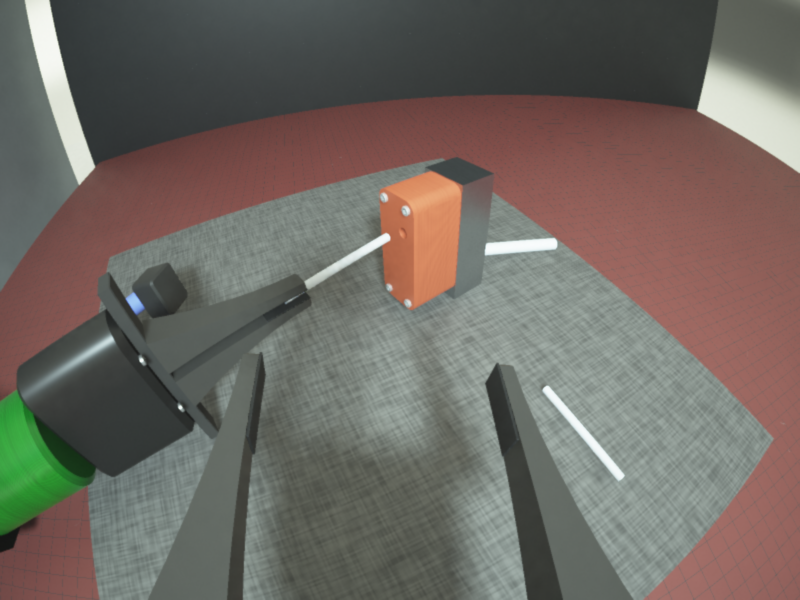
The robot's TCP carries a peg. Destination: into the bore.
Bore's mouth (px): (403, 233)
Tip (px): (387, 237)
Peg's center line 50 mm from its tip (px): (311, 282)
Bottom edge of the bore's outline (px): (405, 238)
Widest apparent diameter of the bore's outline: 11 px
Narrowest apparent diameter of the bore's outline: 6 px
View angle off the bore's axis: 59.5 degrees
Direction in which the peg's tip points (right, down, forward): [0.72, -0.51, 0.47]
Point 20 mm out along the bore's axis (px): (373, 246)
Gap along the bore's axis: 8.8 mm
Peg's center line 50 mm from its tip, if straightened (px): (305, 275)
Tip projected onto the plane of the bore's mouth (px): (400, 231)
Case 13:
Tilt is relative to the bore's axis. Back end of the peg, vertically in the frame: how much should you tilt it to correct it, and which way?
5.2°, up
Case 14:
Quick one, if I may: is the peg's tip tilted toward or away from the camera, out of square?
Away
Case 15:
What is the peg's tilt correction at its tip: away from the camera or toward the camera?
The tip needs 3.2° toward the camera.
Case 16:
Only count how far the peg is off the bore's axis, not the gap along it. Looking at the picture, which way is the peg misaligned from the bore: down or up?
Up
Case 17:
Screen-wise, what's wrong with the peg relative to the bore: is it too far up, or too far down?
It's too far up on the screen.
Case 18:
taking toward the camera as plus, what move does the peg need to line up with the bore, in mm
+2.0 mm
